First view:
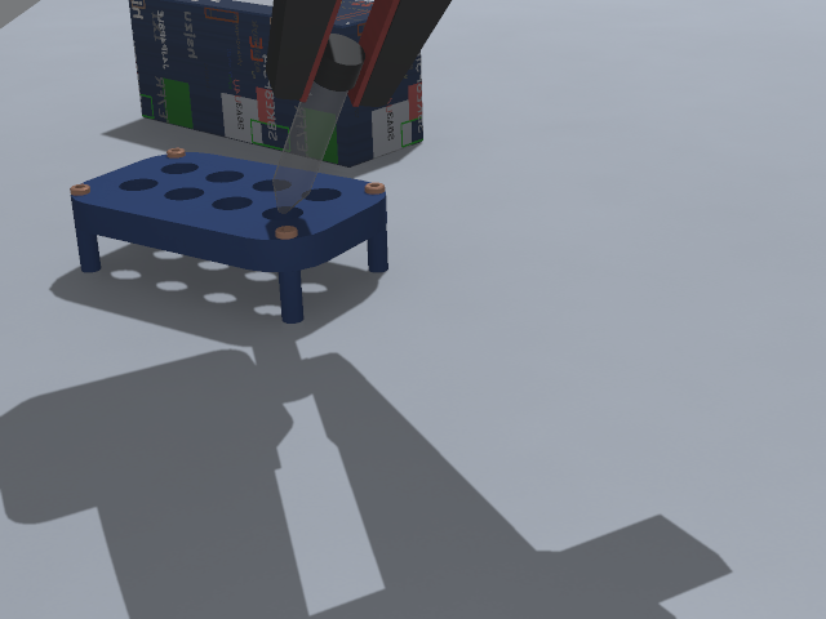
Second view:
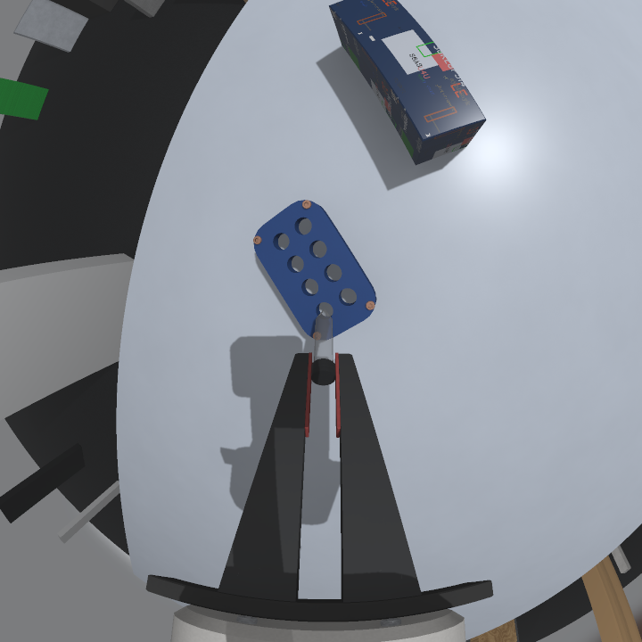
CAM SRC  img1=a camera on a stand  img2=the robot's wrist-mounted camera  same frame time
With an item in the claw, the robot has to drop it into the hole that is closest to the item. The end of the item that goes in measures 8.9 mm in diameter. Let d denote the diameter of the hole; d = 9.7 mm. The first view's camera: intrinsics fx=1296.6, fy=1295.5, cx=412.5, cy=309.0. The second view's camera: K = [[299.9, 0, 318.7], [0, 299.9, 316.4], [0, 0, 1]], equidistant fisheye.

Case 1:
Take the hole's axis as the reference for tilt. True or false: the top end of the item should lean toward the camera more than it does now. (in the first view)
False
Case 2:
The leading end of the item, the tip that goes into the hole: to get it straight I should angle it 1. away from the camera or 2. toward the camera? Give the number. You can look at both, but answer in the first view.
2
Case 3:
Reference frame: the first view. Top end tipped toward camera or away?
toward
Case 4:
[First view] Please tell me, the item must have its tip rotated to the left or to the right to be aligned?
To the right.
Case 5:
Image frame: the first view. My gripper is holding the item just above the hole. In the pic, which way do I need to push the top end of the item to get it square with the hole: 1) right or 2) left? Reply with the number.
2
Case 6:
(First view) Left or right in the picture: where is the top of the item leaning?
Right
